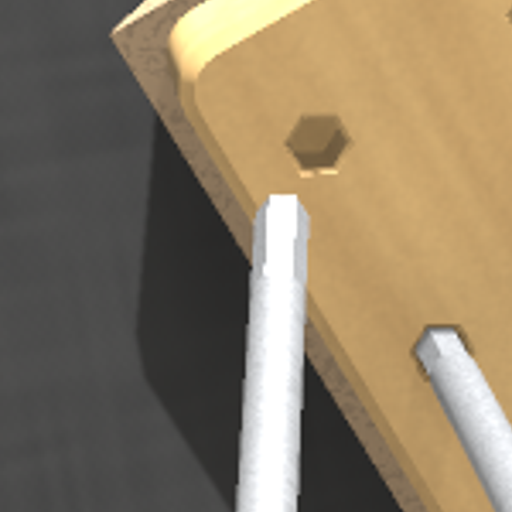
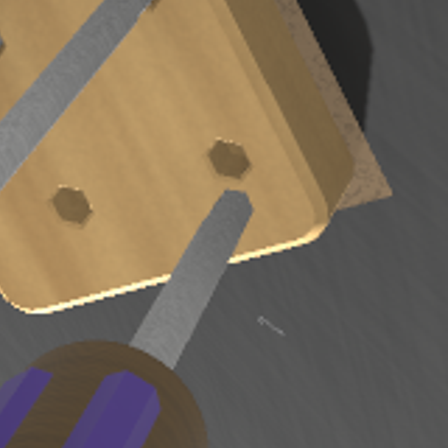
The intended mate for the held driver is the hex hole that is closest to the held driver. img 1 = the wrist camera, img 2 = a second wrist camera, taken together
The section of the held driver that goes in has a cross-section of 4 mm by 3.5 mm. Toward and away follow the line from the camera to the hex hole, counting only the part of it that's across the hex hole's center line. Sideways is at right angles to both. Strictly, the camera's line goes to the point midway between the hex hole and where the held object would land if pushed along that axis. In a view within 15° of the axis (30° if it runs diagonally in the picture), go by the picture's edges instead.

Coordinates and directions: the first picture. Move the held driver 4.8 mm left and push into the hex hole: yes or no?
No. That move goes the wrong way. Tilt the held driver's tail end 16 degrees right and 12 degrees to the near side, pivoting on its tip. Shift the held driver 4.8 mm right. Then push it straight in.
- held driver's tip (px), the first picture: (282, 213)
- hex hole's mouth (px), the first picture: (318, 144)
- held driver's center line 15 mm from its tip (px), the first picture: (275, 338)
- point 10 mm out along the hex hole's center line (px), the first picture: (339, 184)
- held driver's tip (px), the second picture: (234, 207)
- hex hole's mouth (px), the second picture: (227, 161)
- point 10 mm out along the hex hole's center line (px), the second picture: (194, 211)
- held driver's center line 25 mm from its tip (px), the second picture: (193, 280)
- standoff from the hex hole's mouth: 10.5 mm
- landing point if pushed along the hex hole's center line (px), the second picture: (268, 154)
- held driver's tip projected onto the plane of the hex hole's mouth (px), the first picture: (263, 170)
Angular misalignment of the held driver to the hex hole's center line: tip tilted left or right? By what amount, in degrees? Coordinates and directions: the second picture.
1 degree left
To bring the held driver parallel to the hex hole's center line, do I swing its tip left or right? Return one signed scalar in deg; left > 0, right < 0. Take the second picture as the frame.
-1
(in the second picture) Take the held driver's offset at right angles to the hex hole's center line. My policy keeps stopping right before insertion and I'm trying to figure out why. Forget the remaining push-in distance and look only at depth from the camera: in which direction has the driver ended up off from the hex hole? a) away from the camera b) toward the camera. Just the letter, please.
b
